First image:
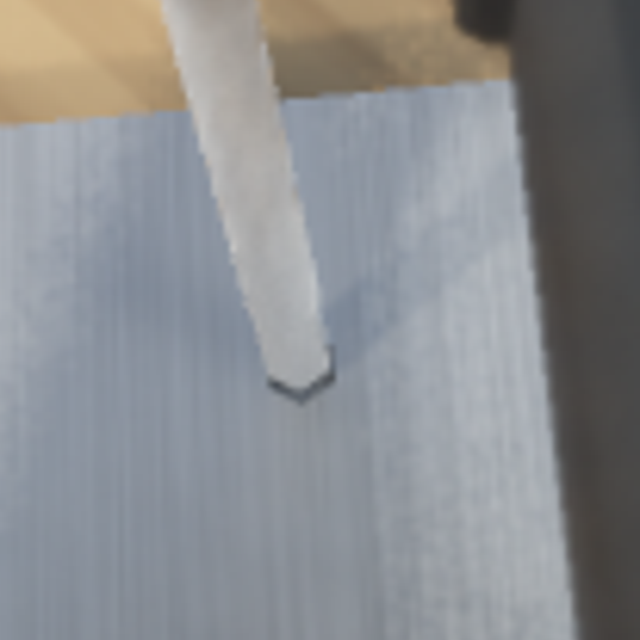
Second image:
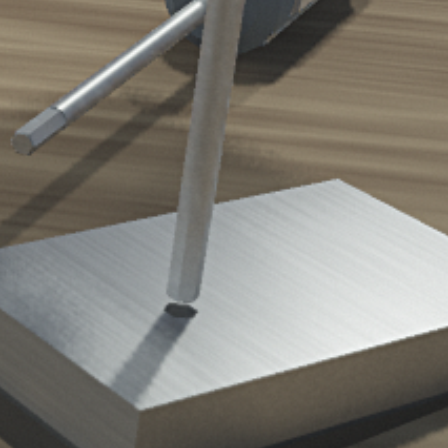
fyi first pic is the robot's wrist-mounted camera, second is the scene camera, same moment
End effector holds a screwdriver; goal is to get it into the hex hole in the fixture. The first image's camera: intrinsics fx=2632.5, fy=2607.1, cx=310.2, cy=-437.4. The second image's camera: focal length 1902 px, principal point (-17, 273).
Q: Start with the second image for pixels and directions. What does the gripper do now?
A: It's lined up and straight, so slide it straight in.
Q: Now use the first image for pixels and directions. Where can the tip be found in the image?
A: (298, 357)
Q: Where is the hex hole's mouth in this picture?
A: (300, 366)
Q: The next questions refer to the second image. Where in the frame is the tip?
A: (182, 296)
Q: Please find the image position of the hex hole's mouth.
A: (180, 310)
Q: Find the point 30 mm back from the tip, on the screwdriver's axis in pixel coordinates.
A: (219, 48)
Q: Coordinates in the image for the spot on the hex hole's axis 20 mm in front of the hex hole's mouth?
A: (204, 149)
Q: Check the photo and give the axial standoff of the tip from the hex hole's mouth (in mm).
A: 1.8 mm
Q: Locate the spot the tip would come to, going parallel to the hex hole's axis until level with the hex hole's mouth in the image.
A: (180, 310)
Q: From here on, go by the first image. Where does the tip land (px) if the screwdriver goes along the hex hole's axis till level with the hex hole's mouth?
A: (300, 367)
